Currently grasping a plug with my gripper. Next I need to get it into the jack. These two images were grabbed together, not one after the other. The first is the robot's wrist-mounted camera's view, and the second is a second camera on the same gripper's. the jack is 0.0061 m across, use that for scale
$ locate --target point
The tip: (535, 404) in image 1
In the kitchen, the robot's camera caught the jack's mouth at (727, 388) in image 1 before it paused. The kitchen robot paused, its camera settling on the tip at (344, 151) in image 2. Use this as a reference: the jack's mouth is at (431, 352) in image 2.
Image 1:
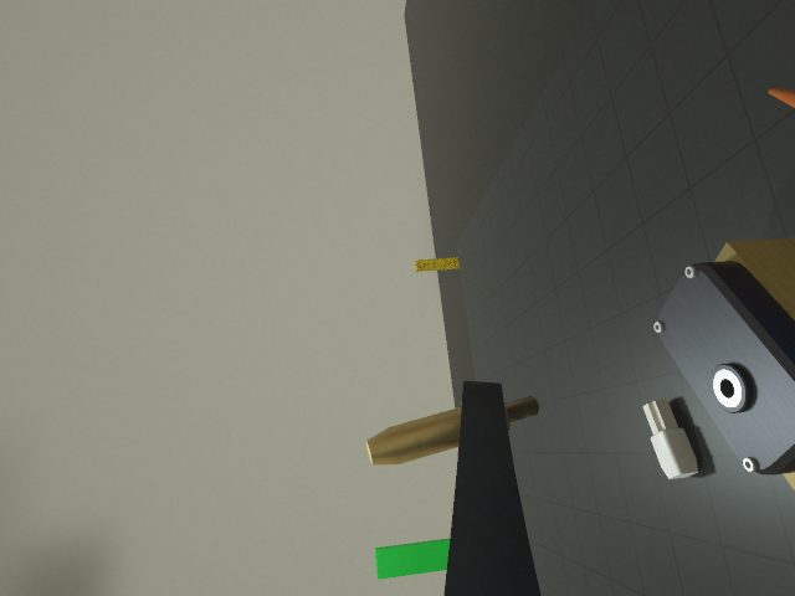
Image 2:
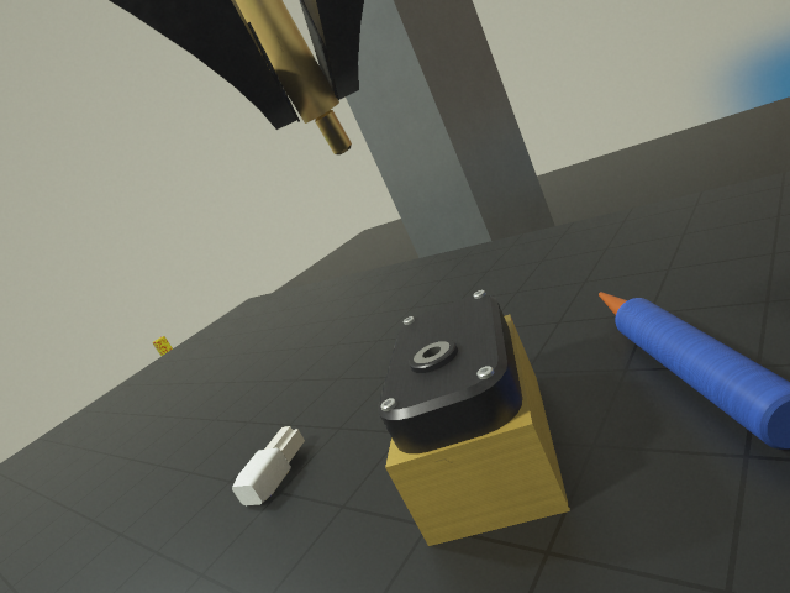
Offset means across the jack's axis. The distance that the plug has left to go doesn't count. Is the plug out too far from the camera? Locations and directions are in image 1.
No
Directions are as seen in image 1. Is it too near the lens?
Yes
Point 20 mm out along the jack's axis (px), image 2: (404, 294)
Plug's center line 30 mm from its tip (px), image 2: (279, 39)
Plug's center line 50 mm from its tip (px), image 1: (371, 452)
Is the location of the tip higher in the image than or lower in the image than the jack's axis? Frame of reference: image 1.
Higher
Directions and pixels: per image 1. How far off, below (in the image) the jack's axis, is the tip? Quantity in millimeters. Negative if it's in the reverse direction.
-0.9
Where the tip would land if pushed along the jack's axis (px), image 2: (438, 350)
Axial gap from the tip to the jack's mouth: 62.9 mm
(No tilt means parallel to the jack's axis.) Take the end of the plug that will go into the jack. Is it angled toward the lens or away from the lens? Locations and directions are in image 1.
Away from the lens
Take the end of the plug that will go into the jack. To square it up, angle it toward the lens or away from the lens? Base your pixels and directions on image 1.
Toward the lens
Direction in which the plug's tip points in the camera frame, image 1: [0.95, -0.22, 0.20]
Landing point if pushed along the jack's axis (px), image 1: (731, 384)
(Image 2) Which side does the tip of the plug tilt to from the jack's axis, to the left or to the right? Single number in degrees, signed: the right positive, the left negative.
+5
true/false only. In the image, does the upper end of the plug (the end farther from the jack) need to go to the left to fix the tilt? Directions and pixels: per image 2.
false
